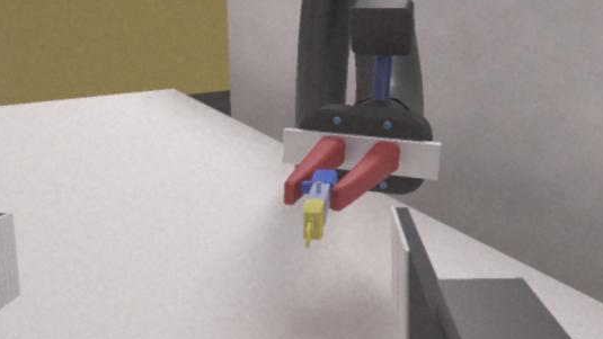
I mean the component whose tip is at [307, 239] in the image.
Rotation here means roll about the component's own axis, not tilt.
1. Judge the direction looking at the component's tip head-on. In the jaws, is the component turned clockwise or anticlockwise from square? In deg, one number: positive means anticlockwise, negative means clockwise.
1.8

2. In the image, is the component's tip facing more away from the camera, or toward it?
toward
